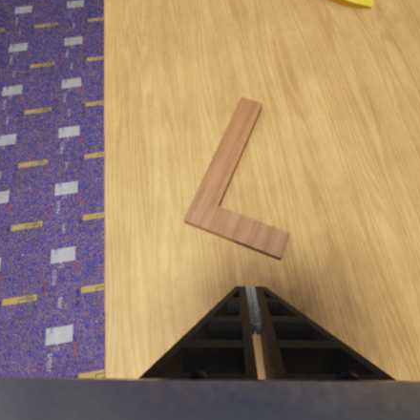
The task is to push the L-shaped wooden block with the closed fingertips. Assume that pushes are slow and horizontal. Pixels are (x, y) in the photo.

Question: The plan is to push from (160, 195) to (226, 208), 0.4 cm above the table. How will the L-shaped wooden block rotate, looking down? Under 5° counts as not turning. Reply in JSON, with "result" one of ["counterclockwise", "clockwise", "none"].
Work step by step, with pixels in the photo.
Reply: In the photo, it goes mostly right.
The center of mass is at (232, 181).
The push's line passes below the center of mass.
Pushing right, below the center of mass, turns it counterclockwise.
Answer: {"result": "counterclockwise"}
